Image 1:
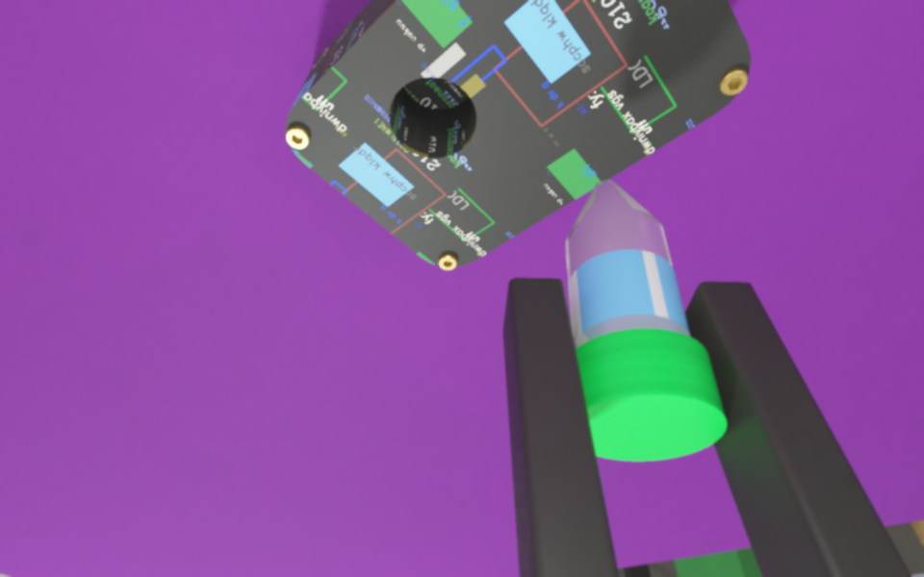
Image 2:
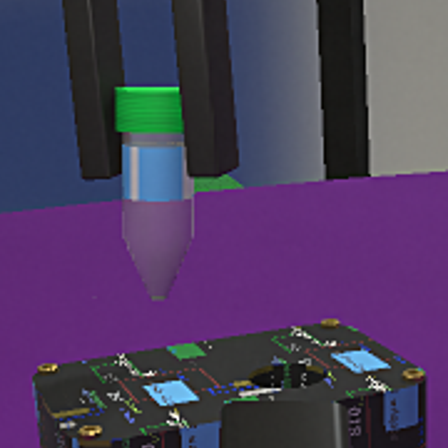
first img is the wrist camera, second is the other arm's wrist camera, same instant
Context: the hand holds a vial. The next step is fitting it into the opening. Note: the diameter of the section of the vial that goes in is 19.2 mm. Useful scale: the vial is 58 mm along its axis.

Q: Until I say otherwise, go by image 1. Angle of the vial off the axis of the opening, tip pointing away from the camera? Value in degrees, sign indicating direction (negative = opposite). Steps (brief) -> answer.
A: Tip at [605, 188]
50 mm back along its center line: [637, 387]
If it were straight, that would be at [659, 376]
The difference has a component of 10.7 px farther from the camera
At about 3.54 px/mm, that's 10.7 / 3.54 = 3.0 mm
Its rear end leans asin(3.0 / 50) = 3° that way, so its tip points closer to the camera
So: -3
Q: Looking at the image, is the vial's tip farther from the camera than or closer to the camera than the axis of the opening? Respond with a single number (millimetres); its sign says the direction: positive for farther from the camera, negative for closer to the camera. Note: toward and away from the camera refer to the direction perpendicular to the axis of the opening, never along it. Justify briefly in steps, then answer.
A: Image 1: tip at [605, 188], opening at [433, 120]
Image 2: tip at [158, 298], opening at [287, 375]
Let g be the gap along the axis, d the offset away from image 1's camera, and s the offset to the right in image 1
s ≈ 37.6 mm
In image 1 it looks 9.2 mm out along the axis: 0.48 g + 0.84 d - 0.26 s = 9.2
In image 2 it looks 23.2 mm out along the axis: 0.95 g + 0.31 d + 0.06 s = 23.2
Solving: g = 18.0 mm, d = 12.3 mm
So: 12.3
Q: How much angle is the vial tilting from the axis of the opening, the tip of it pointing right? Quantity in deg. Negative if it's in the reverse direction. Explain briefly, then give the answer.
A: Tip at [605, 188]
50 mm back along its center line: [637, 387]
If it were straight, that would be at [659, 376]
The difference has a component of 19.7 px left
At about 6.5 px/mm, that's 19.7 / 6.5 = 3.0 mm
Its rear end leans asin(3.0 / 50) = 3° that way, so its tip points right
So: 3
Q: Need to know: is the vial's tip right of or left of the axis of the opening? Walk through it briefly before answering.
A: Tip at [605, 188], opening at [433, 120]
Gap along the axis ≈ 17.8 mm
Pushed straight in, it lands at [592, 145]
Its miss has a component of 156.8 px right
Scale that way ≈ 4.17 px/mm
Offset = 156.8 / 4.17 = 37.6 mm
So: right
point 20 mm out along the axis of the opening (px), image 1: [427, 167]
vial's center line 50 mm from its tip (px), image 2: [158, 116]
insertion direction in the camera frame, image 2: [0.05, 0.93, 0.36]
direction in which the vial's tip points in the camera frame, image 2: [-0.02, 0.95, 0.31]
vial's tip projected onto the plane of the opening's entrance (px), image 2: [163, 359]
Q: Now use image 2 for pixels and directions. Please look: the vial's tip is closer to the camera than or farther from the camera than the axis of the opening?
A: farther
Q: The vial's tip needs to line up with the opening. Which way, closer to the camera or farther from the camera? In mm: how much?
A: closer, 21.5 mm
